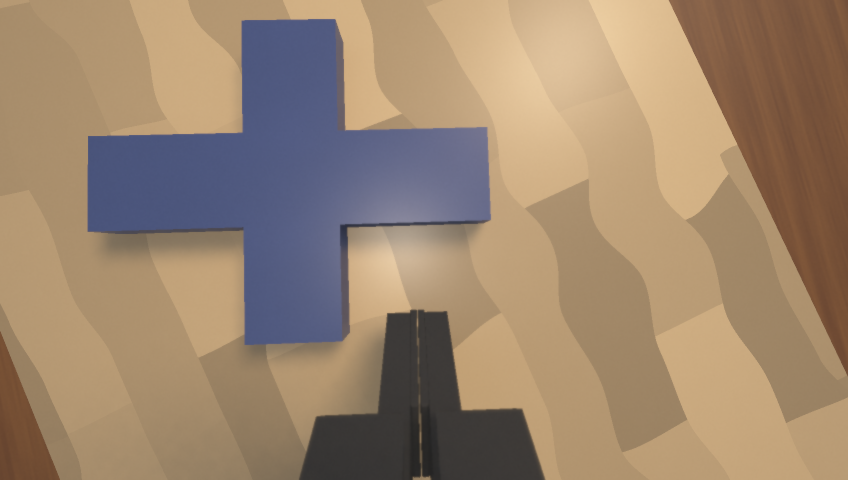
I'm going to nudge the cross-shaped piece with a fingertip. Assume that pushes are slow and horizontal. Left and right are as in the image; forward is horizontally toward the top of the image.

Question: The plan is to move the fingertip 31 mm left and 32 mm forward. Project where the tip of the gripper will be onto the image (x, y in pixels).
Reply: (312, 232)

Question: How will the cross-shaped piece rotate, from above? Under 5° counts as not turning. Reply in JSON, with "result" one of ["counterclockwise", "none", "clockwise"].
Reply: {"result": "clockwise"}

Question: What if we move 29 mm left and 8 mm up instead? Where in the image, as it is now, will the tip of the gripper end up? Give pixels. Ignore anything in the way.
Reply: (311, 349)

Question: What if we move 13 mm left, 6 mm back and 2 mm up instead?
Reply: (373, 364)
